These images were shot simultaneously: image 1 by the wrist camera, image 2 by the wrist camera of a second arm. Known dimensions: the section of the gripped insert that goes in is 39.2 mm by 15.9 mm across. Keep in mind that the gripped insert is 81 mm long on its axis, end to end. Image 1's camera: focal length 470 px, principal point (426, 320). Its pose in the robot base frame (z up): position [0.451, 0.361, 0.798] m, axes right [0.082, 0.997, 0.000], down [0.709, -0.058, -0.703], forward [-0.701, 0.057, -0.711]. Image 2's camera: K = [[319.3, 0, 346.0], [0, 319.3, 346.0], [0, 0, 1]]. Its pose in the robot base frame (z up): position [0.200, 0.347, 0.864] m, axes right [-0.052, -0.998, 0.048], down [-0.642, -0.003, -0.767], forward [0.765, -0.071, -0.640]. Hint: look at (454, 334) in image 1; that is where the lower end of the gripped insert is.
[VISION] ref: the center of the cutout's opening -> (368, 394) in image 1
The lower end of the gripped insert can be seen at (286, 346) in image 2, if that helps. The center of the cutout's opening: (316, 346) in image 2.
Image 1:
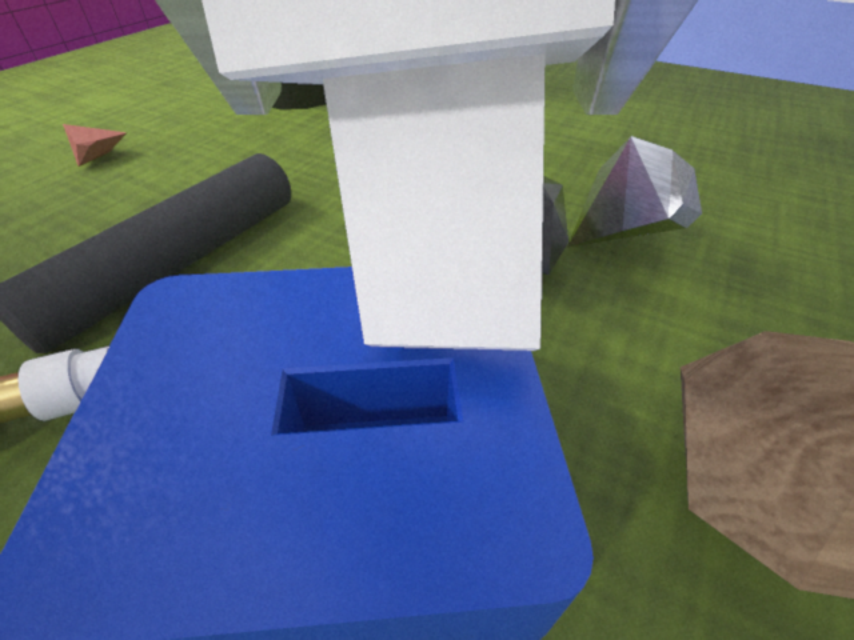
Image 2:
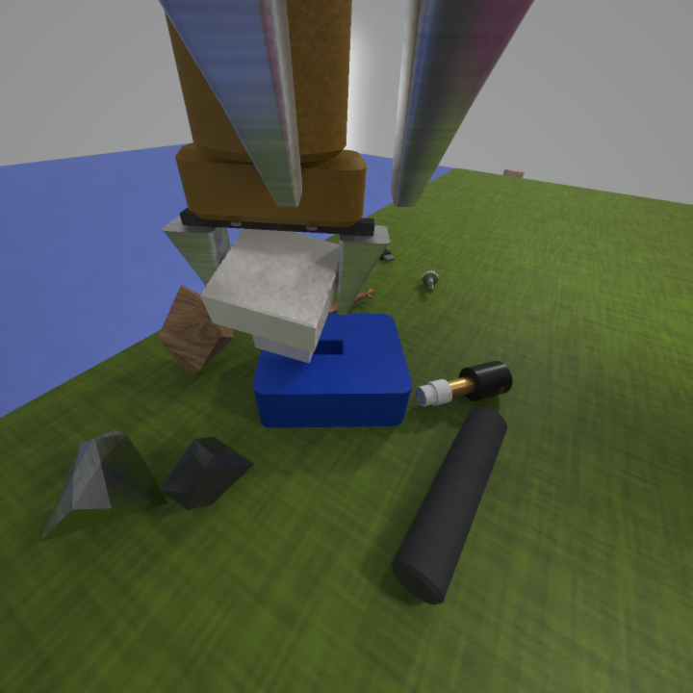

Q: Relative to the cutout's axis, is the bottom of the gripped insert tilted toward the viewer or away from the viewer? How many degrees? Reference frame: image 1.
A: 21° toward
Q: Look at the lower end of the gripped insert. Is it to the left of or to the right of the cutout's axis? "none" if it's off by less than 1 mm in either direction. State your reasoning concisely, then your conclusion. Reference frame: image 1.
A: Bottom at (454, 334), cutout at (368, 394)
Gap along the axis ≈ 7.9 mm
Pushed straight in, it lands at (453, 356)
Its miss has a component of 85.8 px to the right
Scale that way ≈ 4.17 px/mm
Offset = 85.8 / 4.17 = 20.6 mm
Answer: right
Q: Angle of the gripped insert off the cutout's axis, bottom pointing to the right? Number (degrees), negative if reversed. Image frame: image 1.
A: 4
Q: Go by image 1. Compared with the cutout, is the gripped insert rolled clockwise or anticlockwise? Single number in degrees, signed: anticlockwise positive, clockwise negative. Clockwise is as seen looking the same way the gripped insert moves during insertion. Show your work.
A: Across its bottom, its midline runs from (380, 333) to (534, 336)
Matched to the cutout, that would run from (377, 342) to (531, 326)
So it's rolled about 16° clockwise
Answer: -16
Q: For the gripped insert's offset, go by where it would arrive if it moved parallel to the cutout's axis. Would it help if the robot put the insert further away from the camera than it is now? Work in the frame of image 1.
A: No
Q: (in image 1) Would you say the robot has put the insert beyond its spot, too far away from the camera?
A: Yes
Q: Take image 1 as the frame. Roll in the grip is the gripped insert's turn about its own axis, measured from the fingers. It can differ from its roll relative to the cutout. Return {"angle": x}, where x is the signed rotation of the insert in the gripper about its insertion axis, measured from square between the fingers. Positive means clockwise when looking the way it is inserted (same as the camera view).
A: {"angle": 12}
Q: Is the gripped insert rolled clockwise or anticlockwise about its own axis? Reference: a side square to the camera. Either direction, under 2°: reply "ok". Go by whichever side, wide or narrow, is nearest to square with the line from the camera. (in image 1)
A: clockwise
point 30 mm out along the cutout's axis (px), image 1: (354, 298)
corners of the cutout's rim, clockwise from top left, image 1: (286, 371), (449, 361), (458, 418), (276, 431)
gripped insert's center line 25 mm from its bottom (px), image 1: (447, 230)
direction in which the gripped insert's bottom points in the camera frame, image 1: [0.08, 0.91, 0.42]
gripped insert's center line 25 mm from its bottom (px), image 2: (284, 328)
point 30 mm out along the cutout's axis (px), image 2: (315, 313)
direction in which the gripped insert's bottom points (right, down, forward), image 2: [-0.12, 0.49, 0.87]
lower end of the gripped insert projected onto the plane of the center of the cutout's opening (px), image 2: (287, 355)
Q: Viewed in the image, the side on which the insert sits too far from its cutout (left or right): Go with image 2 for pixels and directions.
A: Left
